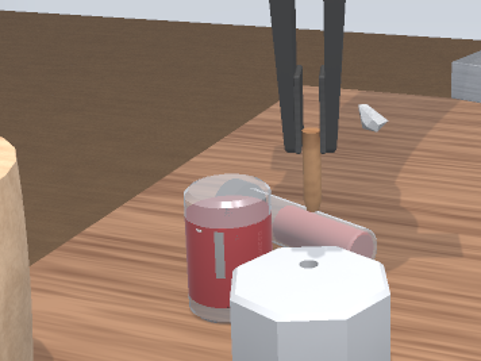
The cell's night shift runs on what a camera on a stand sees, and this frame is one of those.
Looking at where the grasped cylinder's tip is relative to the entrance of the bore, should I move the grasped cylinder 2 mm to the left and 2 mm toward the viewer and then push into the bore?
Not yet. That move goes the wrong way. Move the grasped cylinder 2 mm to the left and 2 mm away from the viewer. Then guide it straight in.
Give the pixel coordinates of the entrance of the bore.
[308, 264]
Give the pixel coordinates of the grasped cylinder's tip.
[312, 209]
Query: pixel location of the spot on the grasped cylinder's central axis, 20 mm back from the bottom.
[311, 157]
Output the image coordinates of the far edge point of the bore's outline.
[308, 259]
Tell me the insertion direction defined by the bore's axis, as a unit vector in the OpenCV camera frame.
[0.02, 0.98, 0.22]
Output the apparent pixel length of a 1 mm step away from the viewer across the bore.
1.2
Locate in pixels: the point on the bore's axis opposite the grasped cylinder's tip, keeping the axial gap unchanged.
[307, 207]
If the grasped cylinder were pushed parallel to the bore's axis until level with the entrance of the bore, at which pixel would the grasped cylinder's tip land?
[314, 266]
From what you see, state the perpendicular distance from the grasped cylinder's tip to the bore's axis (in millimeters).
3
